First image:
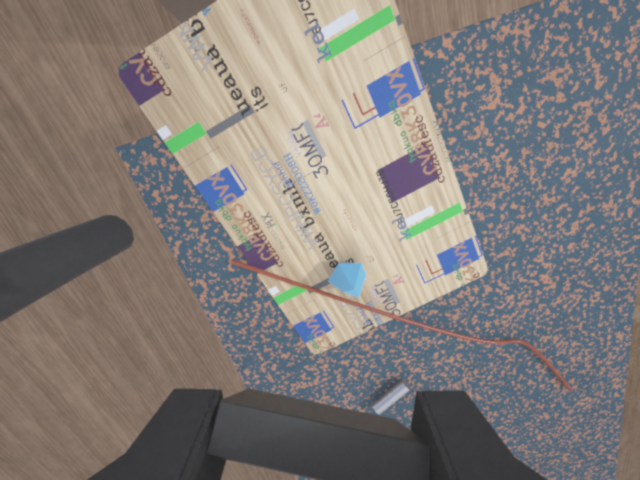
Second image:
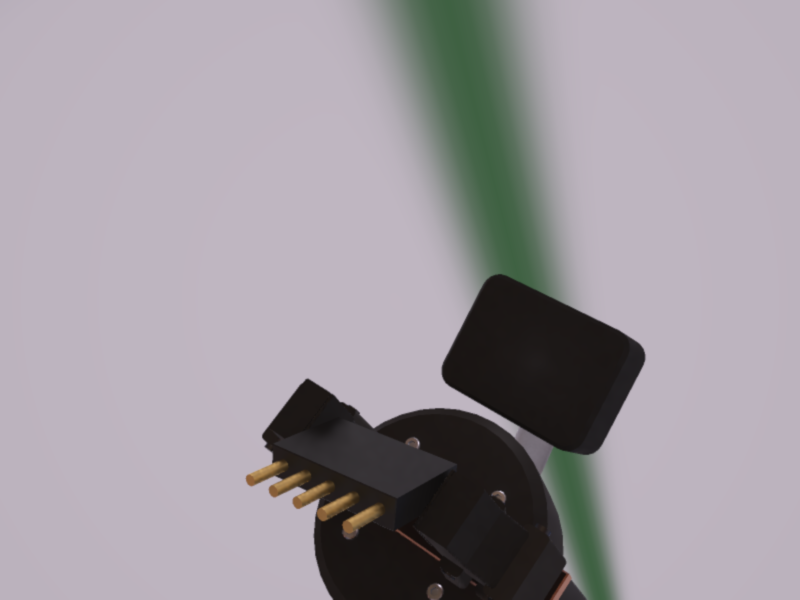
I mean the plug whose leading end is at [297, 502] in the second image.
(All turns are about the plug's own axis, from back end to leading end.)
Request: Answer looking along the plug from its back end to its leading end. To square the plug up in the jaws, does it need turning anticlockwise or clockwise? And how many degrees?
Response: 10 degrees anticlockwise
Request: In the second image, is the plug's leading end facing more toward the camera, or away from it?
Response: Toward
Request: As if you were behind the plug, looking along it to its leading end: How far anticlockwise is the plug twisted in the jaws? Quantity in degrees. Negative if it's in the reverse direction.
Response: -10
